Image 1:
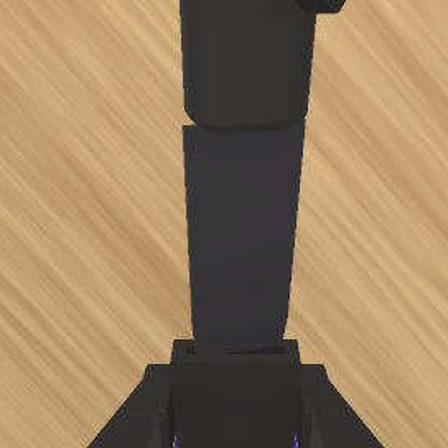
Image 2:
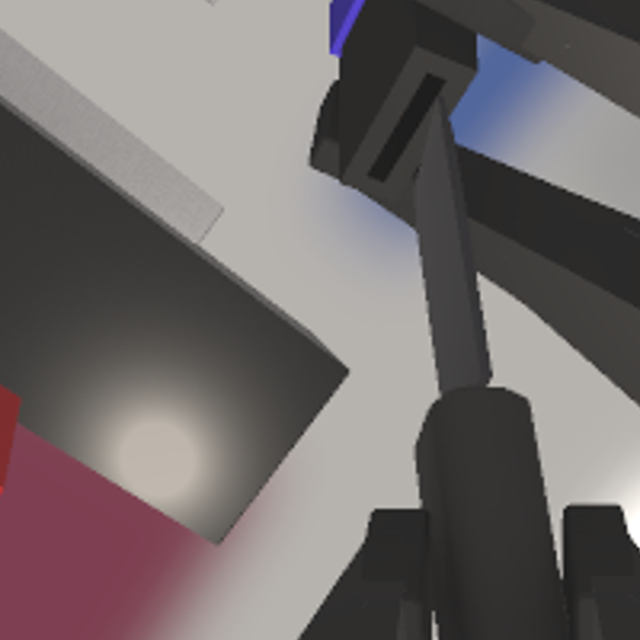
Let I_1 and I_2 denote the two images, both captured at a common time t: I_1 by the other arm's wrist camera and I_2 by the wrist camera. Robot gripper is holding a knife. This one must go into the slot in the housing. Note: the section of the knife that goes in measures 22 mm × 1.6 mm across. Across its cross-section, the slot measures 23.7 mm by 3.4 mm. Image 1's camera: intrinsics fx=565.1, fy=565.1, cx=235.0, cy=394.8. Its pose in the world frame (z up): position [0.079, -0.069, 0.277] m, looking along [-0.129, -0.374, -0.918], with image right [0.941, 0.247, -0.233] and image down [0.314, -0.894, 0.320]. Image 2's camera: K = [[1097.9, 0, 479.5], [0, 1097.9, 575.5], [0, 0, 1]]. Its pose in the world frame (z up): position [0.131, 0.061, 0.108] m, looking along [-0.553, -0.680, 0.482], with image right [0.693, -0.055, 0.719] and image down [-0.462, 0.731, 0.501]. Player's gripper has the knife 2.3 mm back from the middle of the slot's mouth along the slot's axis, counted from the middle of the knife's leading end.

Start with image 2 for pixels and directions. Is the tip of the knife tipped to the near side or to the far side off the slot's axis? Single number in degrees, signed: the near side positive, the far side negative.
2

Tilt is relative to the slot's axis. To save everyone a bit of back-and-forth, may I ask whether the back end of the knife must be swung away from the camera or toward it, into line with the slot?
Toward

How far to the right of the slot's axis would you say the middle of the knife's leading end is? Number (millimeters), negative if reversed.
4

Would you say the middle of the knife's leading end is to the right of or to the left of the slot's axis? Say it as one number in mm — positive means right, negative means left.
4

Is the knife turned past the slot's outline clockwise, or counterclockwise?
counterclockwise

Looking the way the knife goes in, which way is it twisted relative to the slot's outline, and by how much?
Counterclockwise, 15°

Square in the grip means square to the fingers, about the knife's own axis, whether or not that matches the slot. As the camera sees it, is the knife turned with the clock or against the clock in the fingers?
with

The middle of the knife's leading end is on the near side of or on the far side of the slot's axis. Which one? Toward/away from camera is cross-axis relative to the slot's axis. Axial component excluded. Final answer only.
Far side

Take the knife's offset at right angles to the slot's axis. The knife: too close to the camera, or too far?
Too far

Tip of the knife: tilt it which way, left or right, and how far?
5° to the right

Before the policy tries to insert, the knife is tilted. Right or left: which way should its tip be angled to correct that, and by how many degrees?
Right, 5 degrees

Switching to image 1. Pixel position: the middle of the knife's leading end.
[239, 350]

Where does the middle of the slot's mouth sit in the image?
[235, 350]

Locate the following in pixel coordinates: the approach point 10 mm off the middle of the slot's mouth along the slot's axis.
[235, 313]

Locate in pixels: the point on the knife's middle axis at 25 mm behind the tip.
[241, 253]

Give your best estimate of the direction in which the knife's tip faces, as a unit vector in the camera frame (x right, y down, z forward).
[-0.01, 0.74, 0.68]

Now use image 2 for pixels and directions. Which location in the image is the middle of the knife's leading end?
[428, 144]

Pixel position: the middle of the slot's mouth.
[404, 130]

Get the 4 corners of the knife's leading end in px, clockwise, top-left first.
[438, 95], [443, 95], [419, 189], [414, 189]

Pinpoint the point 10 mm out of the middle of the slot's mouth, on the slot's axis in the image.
[405, 178]

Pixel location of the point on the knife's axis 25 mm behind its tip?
[447, 272]

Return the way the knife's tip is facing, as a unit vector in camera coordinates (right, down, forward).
[-0.13, -0.92, 0.36]

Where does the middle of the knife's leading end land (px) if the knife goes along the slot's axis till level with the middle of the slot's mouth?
[427, 134]

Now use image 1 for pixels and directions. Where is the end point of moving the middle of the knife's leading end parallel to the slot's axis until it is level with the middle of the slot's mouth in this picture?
[239, 358]

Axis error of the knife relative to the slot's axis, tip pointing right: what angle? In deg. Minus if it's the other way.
-1

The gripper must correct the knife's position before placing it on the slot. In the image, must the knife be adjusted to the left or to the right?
To the left
